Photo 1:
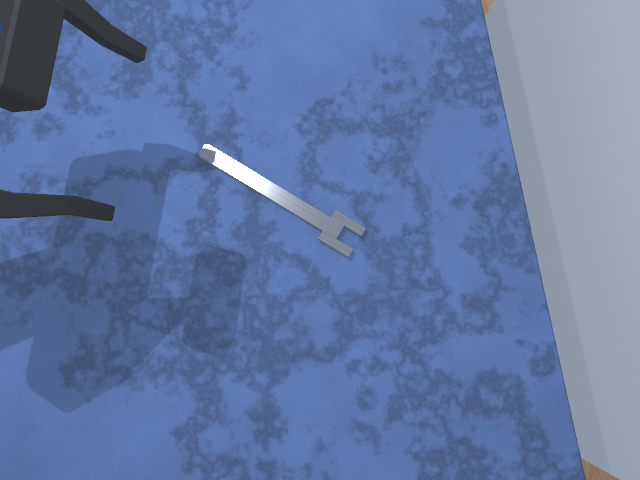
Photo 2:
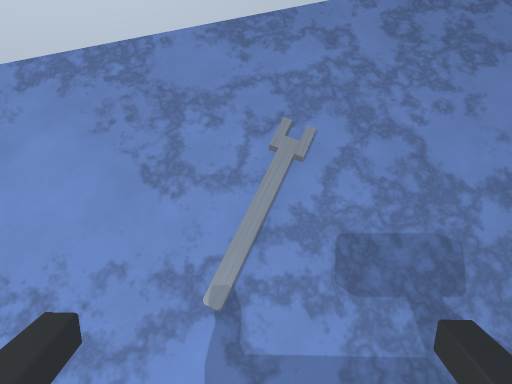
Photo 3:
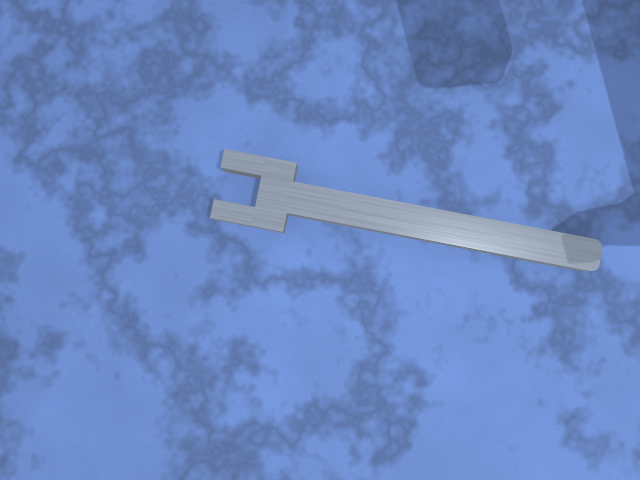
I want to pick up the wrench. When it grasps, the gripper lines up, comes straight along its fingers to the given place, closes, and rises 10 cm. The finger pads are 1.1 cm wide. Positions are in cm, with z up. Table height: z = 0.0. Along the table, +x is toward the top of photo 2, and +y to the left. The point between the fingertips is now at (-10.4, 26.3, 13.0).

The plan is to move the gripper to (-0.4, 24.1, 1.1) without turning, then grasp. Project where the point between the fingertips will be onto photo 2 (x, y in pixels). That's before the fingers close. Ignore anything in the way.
(285, 192)

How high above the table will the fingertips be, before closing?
1.1 cm

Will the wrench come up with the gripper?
No.

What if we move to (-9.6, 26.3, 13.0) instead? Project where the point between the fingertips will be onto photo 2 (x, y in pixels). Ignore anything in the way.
(256, 304)

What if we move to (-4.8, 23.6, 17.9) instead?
(382, 52)

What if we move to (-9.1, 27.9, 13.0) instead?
(205, 287)

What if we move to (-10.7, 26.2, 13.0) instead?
(260, 342)
